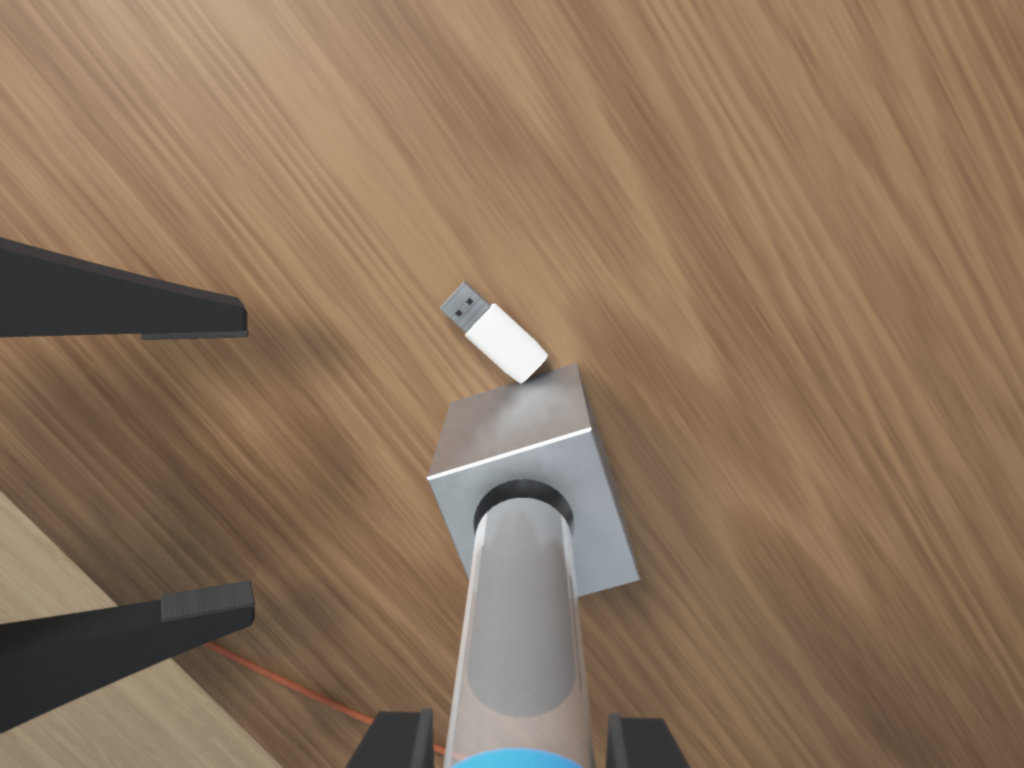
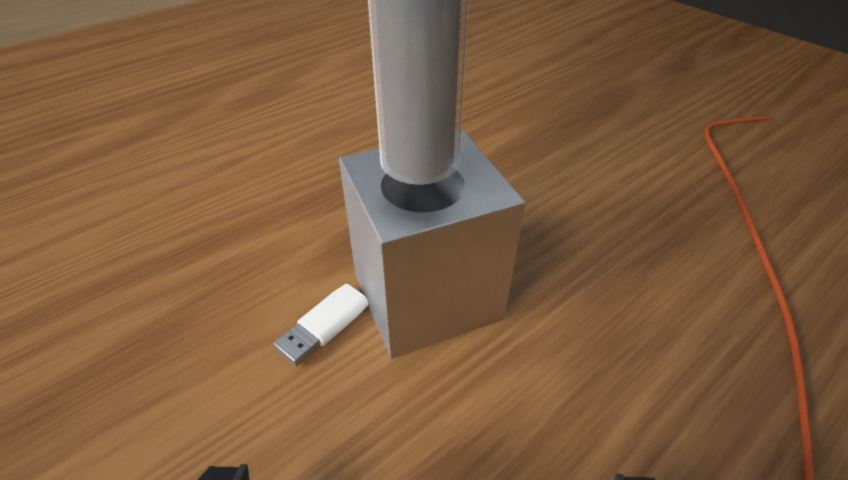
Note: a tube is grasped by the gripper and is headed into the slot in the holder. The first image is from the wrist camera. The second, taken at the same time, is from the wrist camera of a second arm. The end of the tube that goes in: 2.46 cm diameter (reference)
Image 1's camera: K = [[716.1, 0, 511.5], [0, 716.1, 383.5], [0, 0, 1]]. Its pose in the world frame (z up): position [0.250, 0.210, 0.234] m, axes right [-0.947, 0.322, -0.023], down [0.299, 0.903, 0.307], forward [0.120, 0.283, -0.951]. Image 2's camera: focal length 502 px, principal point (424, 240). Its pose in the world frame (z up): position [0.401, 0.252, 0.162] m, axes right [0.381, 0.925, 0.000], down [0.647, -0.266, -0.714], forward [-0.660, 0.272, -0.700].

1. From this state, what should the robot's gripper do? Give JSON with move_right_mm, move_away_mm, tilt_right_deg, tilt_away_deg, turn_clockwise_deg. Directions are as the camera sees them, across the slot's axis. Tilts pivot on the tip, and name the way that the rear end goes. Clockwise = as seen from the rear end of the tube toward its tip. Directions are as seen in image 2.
{"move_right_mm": 0.9, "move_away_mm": 0.1, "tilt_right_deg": 0, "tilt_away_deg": 0, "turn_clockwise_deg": 0}
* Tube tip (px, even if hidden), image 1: (523, 538)
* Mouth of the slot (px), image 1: (523, 525)
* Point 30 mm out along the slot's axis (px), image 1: (522, 589)
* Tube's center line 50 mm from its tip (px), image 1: (521, 671)
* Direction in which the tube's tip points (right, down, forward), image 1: [0.02, -0.30, 0.95]
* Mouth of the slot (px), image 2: (422, 184)
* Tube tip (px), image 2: (420, 162)
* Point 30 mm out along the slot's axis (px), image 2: (422, 100)
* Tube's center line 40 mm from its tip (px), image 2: (418, 34)
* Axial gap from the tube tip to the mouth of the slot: 8.8 mm
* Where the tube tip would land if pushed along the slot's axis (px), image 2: (420, 184)
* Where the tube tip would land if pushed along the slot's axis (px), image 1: (523, 522)
